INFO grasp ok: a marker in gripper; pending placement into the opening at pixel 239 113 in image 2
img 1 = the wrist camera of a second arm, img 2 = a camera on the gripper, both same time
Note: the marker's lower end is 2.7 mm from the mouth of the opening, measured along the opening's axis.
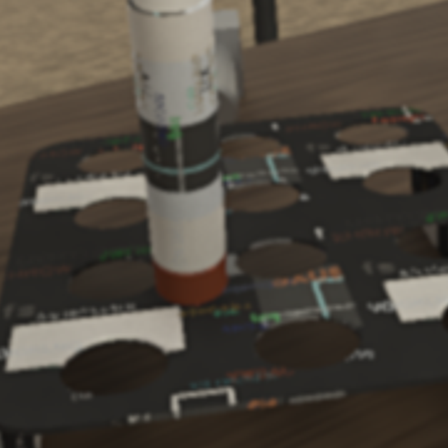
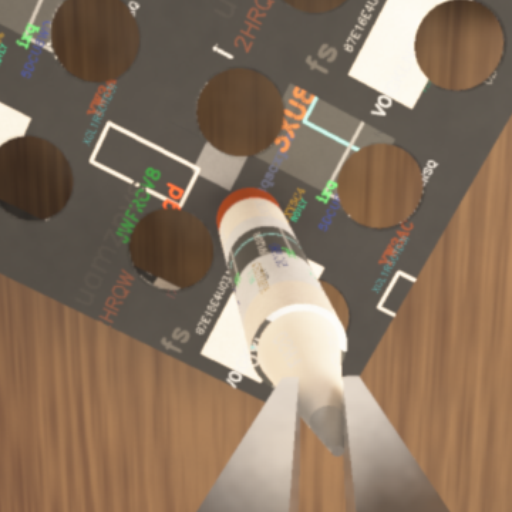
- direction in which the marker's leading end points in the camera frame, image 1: [0.02, 0.85, 0.53]
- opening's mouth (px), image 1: (280, 256)
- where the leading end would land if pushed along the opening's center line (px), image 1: (192, 294)
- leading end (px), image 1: (191, 284)
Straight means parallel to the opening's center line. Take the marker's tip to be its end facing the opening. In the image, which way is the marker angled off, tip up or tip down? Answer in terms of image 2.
Tip up
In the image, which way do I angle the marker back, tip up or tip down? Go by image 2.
Tip down
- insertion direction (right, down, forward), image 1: [0.06, 0.94, 0.33]
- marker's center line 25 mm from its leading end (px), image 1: (185, 199)
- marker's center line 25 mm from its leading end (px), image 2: (261, 249)
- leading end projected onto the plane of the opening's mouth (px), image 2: (249, 215)
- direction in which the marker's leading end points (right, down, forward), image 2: [-0.19, -0.30, 0.93]
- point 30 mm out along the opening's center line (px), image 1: (272, 146)
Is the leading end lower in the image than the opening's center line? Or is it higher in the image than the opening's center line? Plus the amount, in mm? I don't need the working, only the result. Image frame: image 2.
27.6 mm lower
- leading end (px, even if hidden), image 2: (248, 217)
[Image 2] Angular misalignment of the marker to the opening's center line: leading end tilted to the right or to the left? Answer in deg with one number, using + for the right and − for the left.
-11
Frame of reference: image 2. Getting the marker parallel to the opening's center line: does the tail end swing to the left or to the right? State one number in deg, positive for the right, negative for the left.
-11
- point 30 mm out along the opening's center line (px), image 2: (227, 125)
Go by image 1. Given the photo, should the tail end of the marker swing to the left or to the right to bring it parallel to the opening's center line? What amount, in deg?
1° left
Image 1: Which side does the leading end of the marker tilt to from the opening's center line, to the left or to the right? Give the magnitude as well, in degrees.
1° left
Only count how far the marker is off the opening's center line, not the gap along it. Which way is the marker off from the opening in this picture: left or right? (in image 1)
left
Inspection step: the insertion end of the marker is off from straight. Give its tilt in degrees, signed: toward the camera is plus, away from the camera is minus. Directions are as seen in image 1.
-13°
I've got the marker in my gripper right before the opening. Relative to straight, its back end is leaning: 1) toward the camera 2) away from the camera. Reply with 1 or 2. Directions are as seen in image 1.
1
